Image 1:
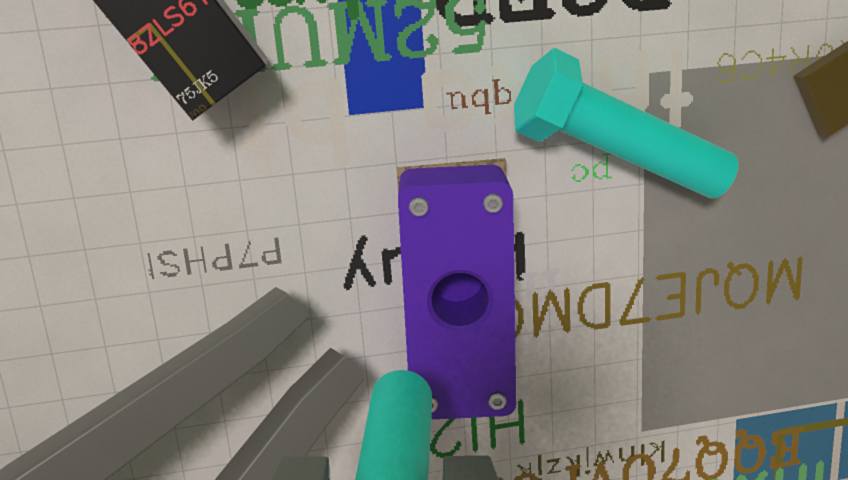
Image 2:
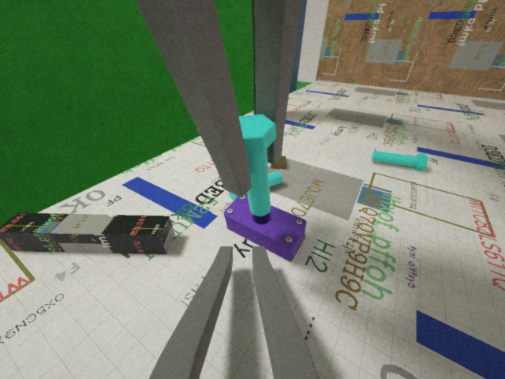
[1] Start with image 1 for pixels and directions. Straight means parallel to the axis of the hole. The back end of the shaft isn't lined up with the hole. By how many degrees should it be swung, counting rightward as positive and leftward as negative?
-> +2°
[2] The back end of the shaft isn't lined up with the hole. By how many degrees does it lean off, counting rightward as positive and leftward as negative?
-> -2°
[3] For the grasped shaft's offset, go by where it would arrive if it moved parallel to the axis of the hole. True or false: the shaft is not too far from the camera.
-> False
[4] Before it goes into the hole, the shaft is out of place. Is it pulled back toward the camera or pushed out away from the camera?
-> Pushed out
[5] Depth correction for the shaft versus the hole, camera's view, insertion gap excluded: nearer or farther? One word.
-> nearer
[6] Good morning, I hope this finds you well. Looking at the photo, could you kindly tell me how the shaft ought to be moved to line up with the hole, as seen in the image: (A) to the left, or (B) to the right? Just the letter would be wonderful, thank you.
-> B
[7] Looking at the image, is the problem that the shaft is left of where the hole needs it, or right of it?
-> It's left of it.
